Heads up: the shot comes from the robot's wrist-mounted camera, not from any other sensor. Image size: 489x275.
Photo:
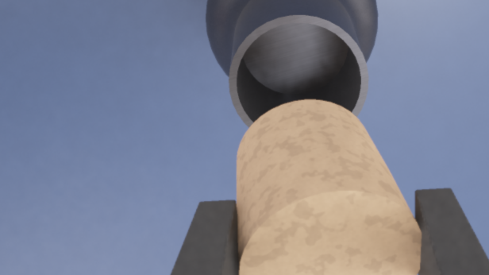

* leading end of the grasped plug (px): [304, 158]
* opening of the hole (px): [299, 84]
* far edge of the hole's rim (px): [305, 140]
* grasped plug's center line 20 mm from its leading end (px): [322, 223]
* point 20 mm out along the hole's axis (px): [302, 117]
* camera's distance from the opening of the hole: 17.8 cm
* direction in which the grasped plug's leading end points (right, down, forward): [-0.18, -0.60, 0.78]
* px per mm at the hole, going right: 4.2
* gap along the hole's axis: 36.5 mm
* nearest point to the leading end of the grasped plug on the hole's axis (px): [306, 151]
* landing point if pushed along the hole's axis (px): [297, 90]

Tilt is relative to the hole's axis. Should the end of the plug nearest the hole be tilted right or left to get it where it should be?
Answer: right

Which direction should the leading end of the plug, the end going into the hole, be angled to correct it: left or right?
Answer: right

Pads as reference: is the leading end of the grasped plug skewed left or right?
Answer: left

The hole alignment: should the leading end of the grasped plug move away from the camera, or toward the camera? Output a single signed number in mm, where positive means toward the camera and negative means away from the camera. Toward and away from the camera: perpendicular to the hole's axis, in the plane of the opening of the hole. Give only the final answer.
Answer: +1.4

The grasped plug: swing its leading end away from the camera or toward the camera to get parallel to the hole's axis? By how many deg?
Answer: 9° away

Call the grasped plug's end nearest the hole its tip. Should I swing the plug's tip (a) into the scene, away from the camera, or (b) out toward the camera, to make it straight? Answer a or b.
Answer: a
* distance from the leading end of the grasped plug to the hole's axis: 1.5 mm
